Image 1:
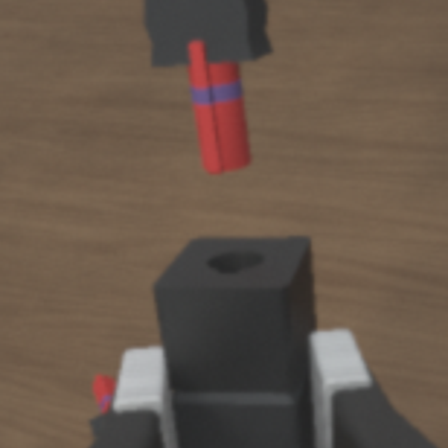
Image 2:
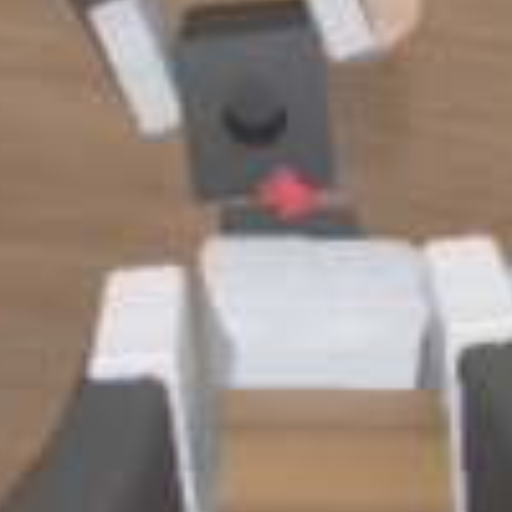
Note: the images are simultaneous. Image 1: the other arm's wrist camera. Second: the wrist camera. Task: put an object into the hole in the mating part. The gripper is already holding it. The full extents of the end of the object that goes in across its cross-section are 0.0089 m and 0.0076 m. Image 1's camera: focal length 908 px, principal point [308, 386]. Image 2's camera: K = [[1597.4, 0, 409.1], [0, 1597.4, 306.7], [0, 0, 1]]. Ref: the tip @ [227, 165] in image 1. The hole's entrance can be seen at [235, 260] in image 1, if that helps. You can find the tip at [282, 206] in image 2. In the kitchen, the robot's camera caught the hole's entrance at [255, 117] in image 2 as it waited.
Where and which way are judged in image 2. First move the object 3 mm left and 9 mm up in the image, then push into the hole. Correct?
No. Turn the object 9° counterclockwise, as seen from its rear end. Then make that move, and push it straight in.
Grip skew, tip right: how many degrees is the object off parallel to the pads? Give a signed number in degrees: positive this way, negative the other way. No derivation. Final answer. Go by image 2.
-2
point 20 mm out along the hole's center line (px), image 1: [220, 126]
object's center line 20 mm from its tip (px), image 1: [208, 28]
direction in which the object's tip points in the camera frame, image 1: [0.10, 0.89, 0.45]
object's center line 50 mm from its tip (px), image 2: [305, 331]
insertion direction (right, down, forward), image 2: [-0.09, -0.31, 0.95]
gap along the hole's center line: 12 mm
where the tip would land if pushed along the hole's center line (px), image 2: [280, 184]
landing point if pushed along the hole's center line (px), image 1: [235, 240]
